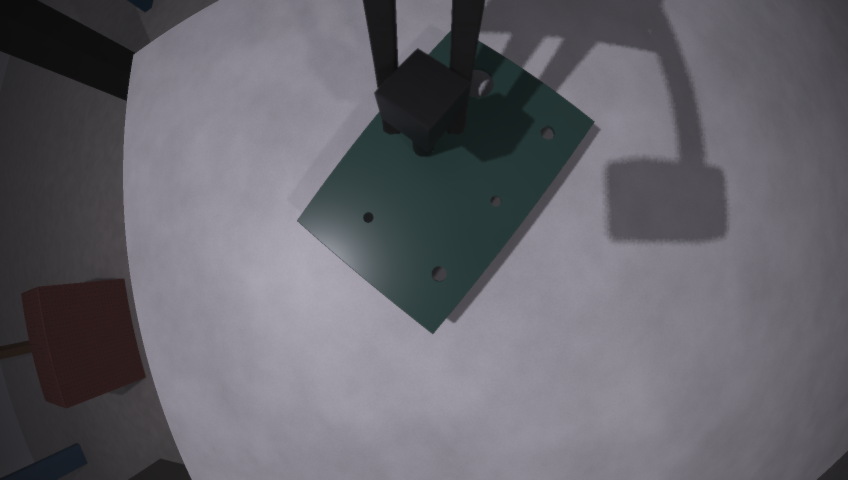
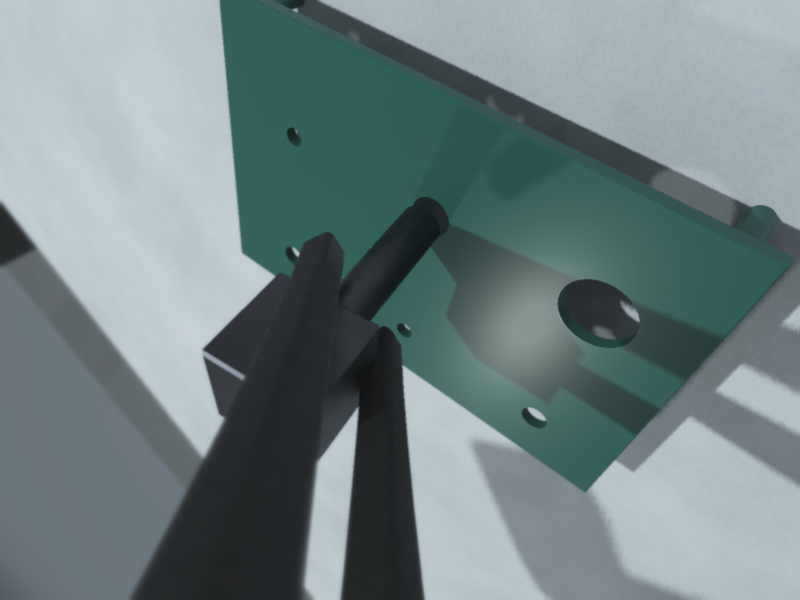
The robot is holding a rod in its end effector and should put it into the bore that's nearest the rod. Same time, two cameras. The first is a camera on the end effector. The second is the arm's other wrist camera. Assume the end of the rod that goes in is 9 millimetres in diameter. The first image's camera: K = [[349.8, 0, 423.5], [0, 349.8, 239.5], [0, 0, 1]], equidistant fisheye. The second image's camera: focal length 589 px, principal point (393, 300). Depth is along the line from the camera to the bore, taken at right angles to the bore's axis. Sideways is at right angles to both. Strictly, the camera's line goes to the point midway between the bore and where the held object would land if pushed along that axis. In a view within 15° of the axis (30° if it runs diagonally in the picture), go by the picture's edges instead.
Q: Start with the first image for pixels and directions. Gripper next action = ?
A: Swing the rod's rear end 7 deg left, pivoting on its leading end. Move the rod 1 mm away from the camera. Then slide it straight in.

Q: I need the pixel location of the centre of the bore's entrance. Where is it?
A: (423, 146)

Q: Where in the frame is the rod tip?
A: (423, 147)

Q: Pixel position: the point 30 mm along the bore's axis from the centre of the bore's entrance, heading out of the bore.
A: (413, 123)

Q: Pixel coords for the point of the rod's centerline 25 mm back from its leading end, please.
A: (423, 124)

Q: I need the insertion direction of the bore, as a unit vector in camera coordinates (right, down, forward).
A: [0.11, 0.01, 0.99]

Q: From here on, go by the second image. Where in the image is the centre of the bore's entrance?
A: (430, 216)

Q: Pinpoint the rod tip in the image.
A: (422, 222)

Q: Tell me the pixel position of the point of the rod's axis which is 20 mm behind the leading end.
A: (372, 281)

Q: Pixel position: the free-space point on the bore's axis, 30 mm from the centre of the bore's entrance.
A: (337, 294)

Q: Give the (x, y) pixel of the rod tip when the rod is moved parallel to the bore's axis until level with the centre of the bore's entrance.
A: (427, 217)

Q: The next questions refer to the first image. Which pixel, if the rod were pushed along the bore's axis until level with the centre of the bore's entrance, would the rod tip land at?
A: (423, 148)

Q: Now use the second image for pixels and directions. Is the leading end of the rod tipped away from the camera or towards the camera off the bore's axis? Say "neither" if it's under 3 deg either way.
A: neither
